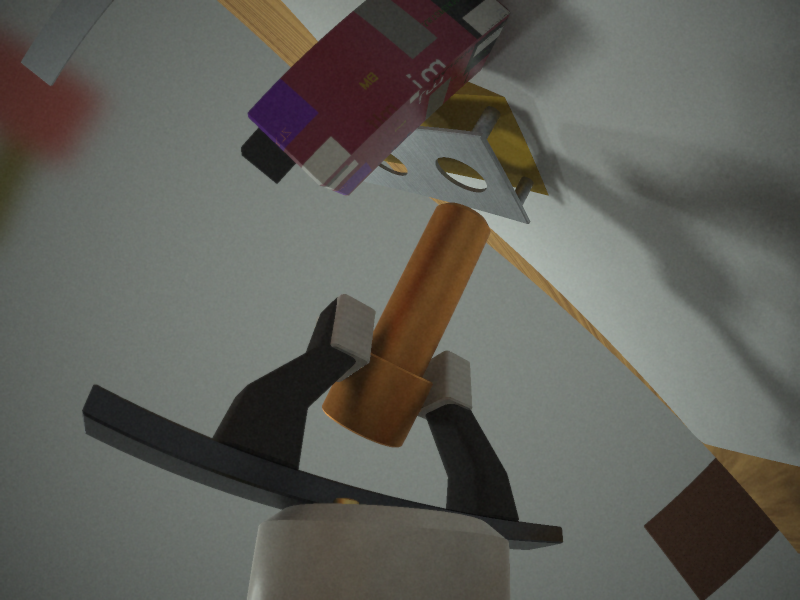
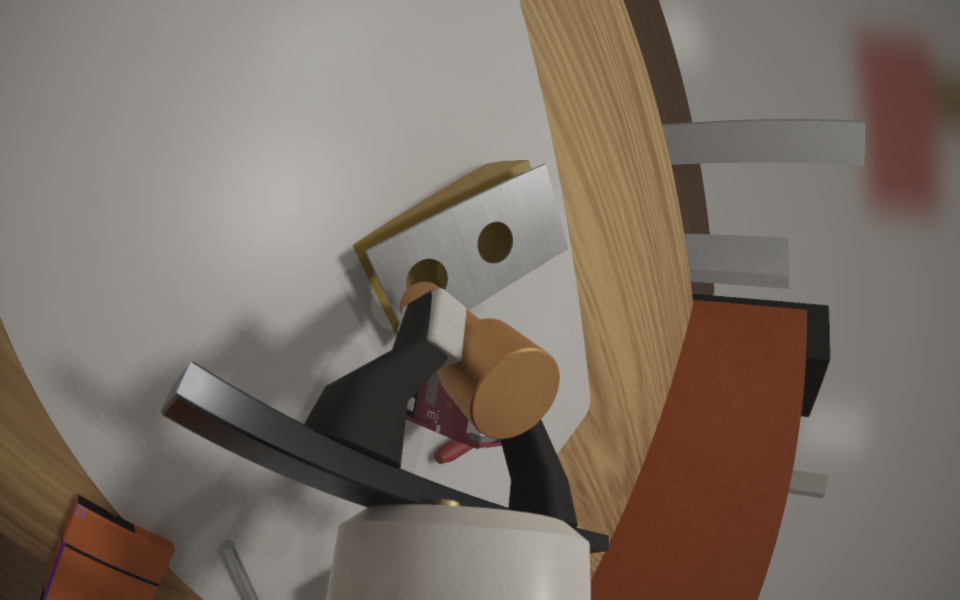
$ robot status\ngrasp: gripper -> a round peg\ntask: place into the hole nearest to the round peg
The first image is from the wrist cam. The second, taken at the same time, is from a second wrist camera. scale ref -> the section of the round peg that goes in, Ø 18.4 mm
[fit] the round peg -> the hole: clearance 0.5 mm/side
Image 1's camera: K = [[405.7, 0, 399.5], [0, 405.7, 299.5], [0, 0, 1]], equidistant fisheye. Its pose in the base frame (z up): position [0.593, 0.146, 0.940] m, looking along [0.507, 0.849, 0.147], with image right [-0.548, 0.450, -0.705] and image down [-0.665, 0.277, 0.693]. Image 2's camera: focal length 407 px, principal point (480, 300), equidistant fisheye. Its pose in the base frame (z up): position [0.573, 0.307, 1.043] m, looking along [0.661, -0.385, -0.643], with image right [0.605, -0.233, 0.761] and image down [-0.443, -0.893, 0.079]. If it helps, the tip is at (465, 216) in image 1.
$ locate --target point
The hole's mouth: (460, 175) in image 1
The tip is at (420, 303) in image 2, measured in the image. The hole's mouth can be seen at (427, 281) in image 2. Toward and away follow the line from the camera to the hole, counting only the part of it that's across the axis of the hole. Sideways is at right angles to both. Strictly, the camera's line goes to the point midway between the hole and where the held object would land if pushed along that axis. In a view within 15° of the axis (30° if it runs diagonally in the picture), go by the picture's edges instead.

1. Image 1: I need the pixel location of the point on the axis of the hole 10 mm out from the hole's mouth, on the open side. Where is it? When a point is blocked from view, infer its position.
(446, 199)

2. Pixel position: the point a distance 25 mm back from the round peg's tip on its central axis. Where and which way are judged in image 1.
(430, 287)

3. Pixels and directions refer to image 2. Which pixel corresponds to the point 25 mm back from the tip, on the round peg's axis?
(446, 327)

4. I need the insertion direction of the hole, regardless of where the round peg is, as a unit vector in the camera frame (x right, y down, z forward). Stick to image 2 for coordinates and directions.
[-0.52, -0.26, 0.81]

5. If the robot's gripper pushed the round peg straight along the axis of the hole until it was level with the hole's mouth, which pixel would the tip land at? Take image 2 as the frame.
(407, 294)

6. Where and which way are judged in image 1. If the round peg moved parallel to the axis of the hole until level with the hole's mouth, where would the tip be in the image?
(485, 179)

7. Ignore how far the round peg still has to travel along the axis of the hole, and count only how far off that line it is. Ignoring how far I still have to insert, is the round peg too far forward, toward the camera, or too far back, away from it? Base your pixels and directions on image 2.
It's too far forward.

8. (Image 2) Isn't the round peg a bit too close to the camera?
Yes

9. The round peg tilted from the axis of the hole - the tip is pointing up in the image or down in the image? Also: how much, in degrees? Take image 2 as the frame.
4° up

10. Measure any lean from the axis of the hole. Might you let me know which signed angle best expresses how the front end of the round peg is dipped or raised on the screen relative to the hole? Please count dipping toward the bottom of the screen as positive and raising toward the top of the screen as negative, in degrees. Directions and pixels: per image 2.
-4°

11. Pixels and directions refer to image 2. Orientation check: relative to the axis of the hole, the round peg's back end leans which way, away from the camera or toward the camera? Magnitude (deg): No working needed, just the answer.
2° toward

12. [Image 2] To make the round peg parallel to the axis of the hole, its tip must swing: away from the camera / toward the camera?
toward
